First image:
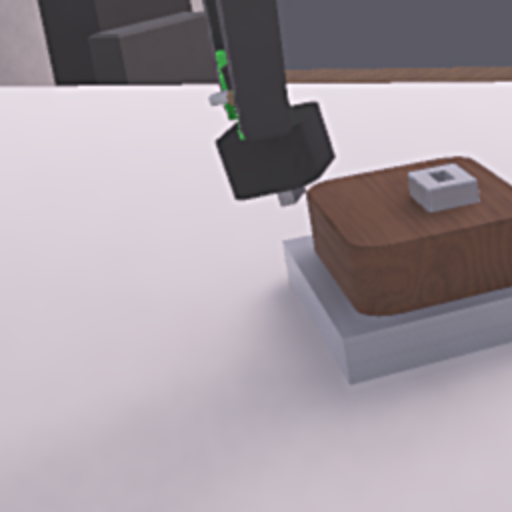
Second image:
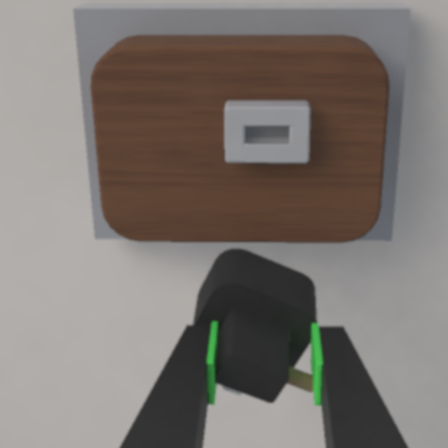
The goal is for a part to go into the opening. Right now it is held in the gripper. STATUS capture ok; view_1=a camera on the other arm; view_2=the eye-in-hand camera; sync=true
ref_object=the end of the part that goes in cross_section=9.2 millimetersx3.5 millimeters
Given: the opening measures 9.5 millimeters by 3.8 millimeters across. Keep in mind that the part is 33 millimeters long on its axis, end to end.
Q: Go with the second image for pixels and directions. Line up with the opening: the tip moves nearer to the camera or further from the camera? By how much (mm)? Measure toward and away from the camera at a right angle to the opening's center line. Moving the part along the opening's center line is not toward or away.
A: Nearer, 34 mm

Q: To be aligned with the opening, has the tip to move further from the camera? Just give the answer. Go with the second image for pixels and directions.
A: No

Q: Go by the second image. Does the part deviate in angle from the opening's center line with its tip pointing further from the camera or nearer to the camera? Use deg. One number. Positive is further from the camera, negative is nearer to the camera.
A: -9

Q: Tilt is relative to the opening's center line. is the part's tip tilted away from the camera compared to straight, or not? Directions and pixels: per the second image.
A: no

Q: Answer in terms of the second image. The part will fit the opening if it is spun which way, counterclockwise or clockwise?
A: counterclockwise

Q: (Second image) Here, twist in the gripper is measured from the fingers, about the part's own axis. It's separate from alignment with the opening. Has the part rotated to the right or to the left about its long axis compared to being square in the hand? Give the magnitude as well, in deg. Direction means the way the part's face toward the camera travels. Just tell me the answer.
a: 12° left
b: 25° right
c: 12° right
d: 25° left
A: b

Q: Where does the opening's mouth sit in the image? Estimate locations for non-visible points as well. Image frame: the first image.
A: [441, 176]

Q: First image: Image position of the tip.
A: [294, 198]

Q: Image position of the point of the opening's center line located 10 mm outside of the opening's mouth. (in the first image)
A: [436, 135]

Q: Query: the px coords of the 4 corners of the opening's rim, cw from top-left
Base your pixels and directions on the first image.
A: [428, 173], [443, 170], [455, 178], [439, 182]

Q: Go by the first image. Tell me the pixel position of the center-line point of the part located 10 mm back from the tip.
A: [280, 157]

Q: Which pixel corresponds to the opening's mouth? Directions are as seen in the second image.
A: [267, 135]

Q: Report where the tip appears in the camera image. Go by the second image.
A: [256, 280]

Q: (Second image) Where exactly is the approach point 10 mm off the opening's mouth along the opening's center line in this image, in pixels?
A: [267, 149]

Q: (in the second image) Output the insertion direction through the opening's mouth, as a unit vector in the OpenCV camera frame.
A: [0.02, -0.42, 0.91]

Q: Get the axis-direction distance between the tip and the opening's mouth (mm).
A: 1 mm

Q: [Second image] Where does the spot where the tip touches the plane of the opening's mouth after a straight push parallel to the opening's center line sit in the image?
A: [256, 278]

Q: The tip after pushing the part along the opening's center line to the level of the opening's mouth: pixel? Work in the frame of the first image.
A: [294, 202]
